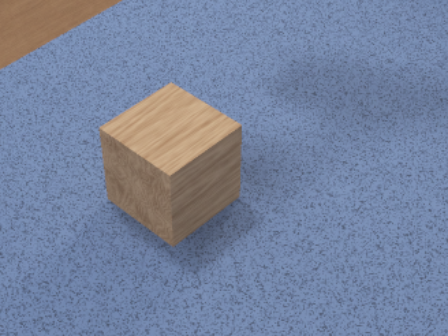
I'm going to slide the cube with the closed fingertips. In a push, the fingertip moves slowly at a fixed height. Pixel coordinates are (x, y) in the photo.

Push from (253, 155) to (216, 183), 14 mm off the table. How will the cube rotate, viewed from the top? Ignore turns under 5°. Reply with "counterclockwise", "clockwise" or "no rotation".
clockwise
